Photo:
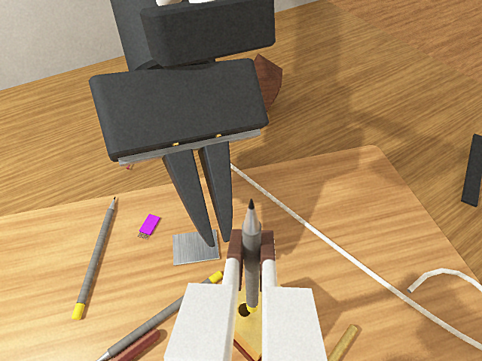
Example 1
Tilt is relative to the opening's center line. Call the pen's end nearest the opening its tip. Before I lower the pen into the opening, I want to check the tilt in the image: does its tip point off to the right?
Yes
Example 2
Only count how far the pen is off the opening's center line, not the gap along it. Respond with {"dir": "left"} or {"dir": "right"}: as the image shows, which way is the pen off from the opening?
{"dir": "right"}
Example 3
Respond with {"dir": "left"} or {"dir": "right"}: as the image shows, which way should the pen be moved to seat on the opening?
{"dir": "left"}
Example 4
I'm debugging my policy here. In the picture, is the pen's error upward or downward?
Downward
